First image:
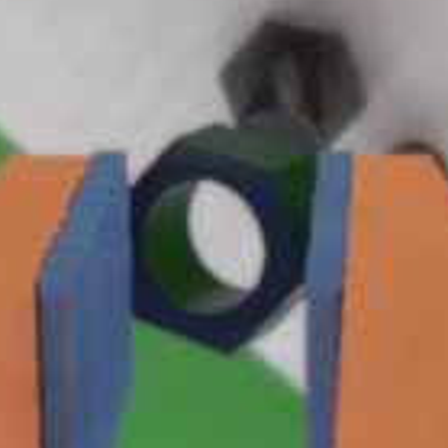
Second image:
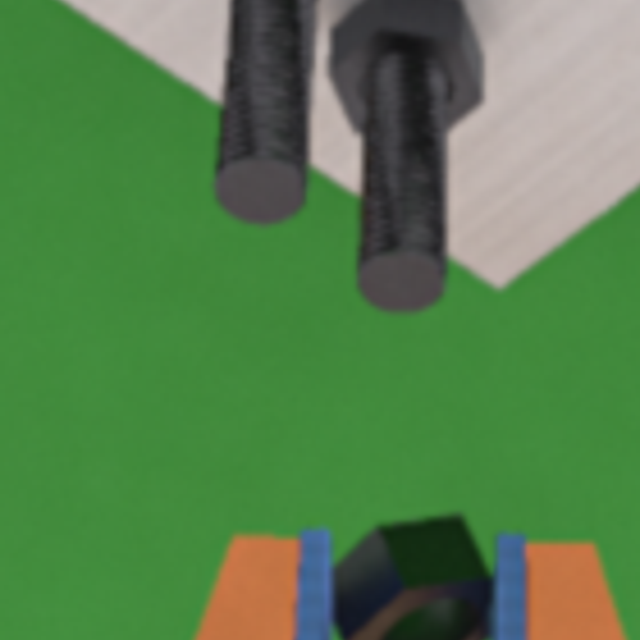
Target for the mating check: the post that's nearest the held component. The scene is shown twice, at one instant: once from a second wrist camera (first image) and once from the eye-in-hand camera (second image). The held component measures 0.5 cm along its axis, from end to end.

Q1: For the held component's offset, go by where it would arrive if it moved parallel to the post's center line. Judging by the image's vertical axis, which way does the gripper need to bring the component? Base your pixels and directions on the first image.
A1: Down

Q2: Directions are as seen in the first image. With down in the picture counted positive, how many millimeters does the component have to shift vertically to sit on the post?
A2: 2.0 mm
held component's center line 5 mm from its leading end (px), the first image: (202, 246)
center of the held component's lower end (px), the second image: (398, 566)
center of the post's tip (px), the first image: (276, 156)
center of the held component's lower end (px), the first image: (247, 224)
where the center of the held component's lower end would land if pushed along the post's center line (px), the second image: (404, 306)
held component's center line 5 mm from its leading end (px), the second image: (428, 631)
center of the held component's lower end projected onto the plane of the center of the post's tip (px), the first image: (273, 125)
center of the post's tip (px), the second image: (401, 284)

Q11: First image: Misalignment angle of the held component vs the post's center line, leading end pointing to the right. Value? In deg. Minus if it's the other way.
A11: 21.3

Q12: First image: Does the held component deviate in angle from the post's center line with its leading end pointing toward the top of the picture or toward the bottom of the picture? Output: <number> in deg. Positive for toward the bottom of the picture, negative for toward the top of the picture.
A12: 3.2
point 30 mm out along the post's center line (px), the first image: (237, 317)
